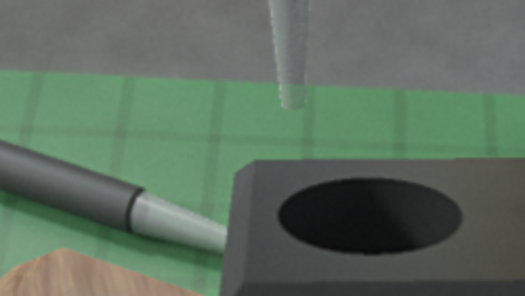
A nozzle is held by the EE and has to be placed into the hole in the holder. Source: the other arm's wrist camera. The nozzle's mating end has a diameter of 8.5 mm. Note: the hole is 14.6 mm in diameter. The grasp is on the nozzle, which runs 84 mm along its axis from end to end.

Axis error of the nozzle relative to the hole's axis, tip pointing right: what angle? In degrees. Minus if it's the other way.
0.0
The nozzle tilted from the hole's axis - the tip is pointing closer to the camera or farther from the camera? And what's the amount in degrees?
0.0°
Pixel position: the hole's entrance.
(370, 214)
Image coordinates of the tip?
(293, 106)
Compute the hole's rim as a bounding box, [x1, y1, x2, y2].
[277, 177, 462, 255]
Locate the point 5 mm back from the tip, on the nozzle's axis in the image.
(291, 35)
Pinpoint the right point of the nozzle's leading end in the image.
(304, 106)
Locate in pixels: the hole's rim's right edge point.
(462, 213)
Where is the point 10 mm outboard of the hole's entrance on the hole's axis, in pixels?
(371, 85)
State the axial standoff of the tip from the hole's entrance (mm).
8.6
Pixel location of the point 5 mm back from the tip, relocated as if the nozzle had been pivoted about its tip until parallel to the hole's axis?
(291, 35)
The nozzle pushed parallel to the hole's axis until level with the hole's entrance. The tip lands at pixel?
(296, 216)
